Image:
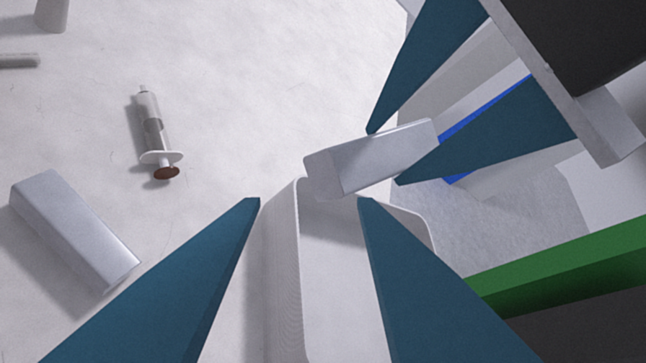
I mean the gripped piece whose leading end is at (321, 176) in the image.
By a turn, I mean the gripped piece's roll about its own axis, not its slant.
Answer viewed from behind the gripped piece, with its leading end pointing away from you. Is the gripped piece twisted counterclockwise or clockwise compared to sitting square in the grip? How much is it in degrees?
Counterclockwise, 17°
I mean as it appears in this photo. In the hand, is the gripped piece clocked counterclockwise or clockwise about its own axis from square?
Clockwise
